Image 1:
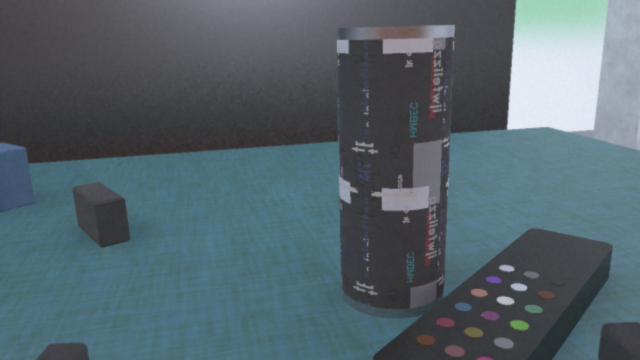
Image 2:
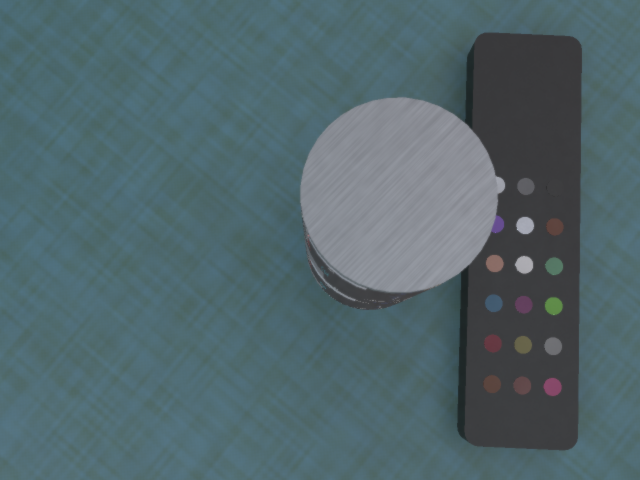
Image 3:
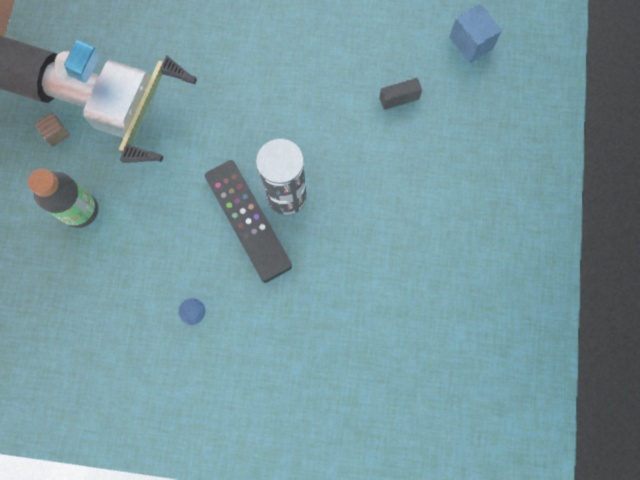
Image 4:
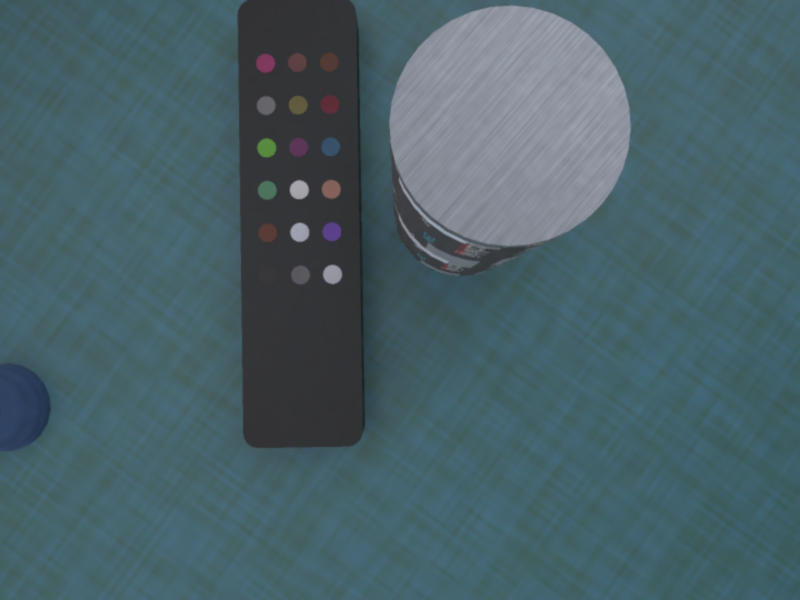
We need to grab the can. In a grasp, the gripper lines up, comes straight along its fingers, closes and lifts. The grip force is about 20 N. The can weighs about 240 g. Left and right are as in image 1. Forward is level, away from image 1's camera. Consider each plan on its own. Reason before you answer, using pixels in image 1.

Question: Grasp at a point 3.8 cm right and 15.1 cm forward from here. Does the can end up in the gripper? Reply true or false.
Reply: Open fingertips: [300, 171] and [519, 164]
Their height above the table: 6.8 cm
Way in: clear.
The fingers overlap it by 2.2 cm from their tips.
Width at the pads: 5.0 cm
Once gripped, the pads press on it about 15° from head-on.
Weight: about 240 g
Center of mass: [393, 168]
The pads can hold that.
Answer: true

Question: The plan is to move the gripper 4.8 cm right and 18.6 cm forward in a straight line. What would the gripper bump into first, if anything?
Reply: Path of the gripper's tip: [346, 350] to [419, 151]
Height above the table: 6.8 cm to 6.8 cm
After 18.3 cm, the body of the gripper hits the can at [399, 164].
Answer: The can
